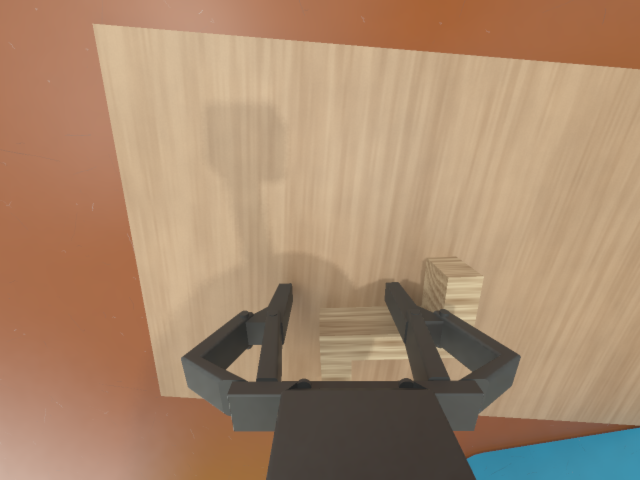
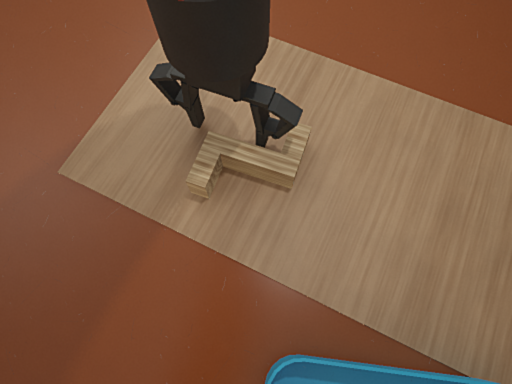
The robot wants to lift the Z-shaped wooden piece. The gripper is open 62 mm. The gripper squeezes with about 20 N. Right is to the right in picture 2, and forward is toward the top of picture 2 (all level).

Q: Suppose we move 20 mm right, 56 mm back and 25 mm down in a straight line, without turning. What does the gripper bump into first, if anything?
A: The Z-shaped wooden piece
